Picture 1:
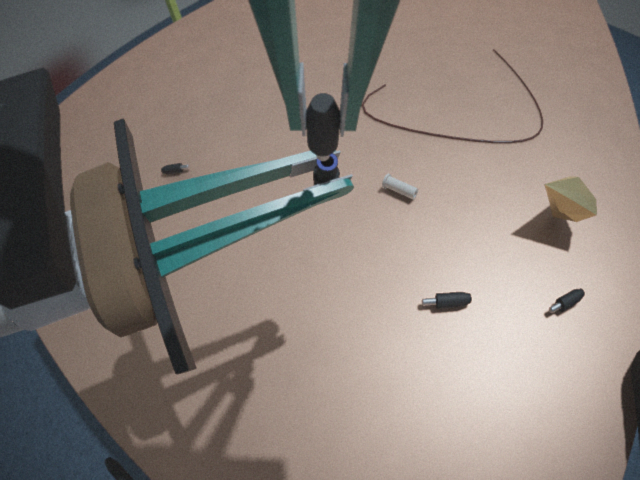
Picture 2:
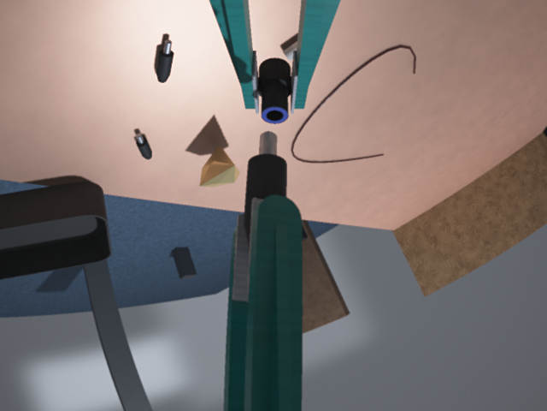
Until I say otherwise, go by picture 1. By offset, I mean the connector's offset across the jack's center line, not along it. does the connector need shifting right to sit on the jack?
yes
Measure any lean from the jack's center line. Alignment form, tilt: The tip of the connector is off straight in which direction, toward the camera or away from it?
The tip is off straight by 1.8° away from the camera.
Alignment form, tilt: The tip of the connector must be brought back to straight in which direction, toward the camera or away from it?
The tip must be brought back 1.8° toward the camera.
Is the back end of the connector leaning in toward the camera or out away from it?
toward
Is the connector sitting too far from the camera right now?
No
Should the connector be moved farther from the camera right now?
Yes
